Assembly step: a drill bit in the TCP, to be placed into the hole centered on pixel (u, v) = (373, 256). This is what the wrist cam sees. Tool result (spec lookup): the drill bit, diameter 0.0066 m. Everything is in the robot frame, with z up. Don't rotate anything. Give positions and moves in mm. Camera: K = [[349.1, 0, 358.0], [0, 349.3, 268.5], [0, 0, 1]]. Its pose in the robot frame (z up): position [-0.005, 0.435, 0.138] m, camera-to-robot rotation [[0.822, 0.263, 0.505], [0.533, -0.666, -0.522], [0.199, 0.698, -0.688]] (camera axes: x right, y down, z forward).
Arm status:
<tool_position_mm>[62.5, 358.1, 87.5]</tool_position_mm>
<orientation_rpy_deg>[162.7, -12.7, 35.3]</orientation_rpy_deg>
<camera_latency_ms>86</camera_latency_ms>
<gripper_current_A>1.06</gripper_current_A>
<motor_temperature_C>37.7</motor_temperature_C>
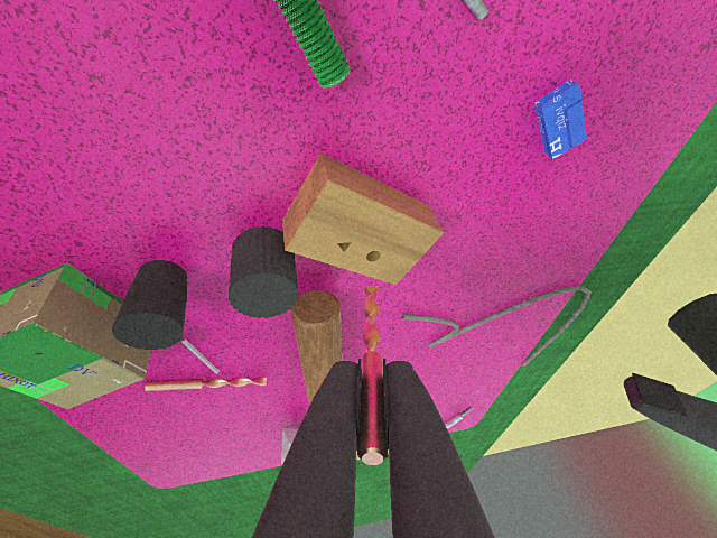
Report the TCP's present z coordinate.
87.5 mm

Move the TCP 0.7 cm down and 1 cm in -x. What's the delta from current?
[-10.0, 0.0, -7.0]

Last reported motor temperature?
37.7 C
